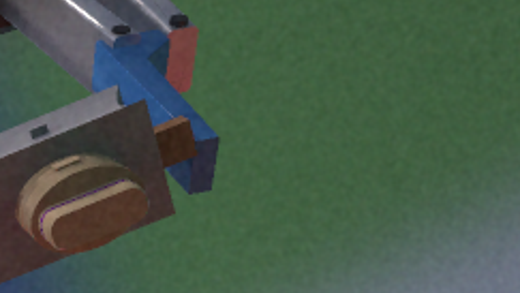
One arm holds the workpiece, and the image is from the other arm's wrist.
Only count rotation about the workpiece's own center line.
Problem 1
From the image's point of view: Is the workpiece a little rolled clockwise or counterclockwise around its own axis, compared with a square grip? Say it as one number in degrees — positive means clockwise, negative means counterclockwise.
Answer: -13.8
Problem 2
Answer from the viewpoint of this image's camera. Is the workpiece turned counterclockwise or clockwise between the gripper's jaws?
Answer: Counterclockwise
